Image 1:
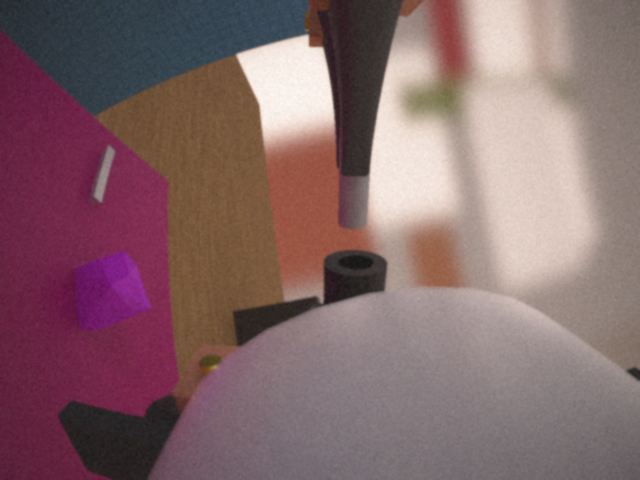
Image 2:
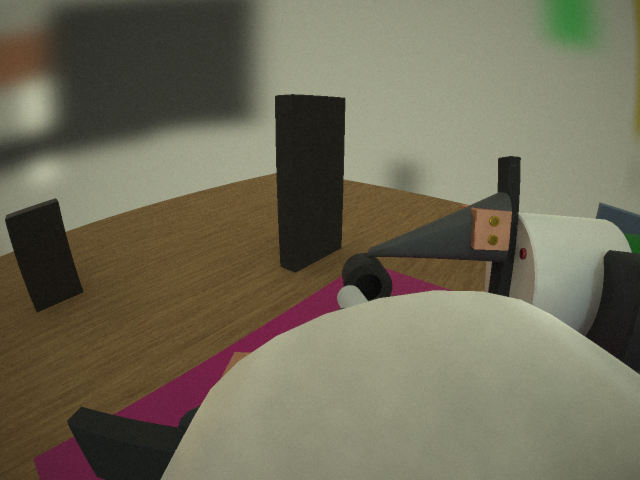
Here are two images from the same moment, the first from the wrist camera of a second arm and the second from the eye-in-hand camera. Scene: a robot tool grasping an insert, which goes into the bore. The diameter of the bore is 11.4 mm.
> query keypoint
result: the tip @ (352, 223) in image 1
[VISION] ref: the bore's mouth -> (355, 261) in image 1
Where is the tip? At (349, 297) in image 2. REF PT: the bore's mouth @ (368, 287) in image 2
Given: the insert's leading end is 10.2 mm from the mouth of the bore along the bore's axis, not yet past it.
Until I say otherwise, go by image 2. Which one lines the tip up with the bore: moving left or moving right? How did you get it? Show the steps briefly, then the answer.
Tip at (349, 297), bore at (368, 287)
Gap along the axis ≈ 10.2 mm
Pushed straight in, it lands at (347, 289)
Its miss has a component of 20.3 px left
Scale that way ≈ 2.39 px/mm
Offset = 20.3 / 2.39 = 8.5 mm
=> Right

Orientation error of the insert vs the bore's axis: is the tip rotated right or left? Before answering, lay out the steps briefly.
Tip at (349, 297)
10 mm back along its center line: (355, 306)
If it were straight, that would be at (351, 306)
The difference has a component of 3.9 px right
At about 2.79 px/mm, that's 3.9 / 2.79 = 1.4 mm
Its back end leans asin(1.4 / 10) = 8° that way, so its tip points left
=> Left

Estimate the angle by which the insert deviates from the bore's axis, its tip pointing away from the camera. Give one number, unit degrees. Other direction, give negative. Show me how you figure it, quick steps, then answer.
If it were straight, the insert would be seen about 20° from end-on
It's seen about 24° from end-on
Its back end leans 24 - 20 = 4° away from the camera, so its tip points toward the camera
=> -4

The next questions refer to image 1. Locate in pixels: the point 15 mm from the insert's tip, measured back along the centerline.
(354, 180)

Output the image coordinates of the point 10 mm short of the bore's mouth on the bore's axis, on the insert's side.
(356, 231)

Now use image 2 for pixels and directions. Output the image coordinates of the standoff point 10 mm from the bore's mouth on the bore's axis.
(371, 295)

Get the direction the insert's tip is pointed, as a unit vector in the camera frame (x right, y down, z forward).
[-0.14, -0.20, 0.97]

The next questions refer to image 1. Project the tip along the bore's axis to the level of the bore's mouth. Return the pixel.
(351, 251)
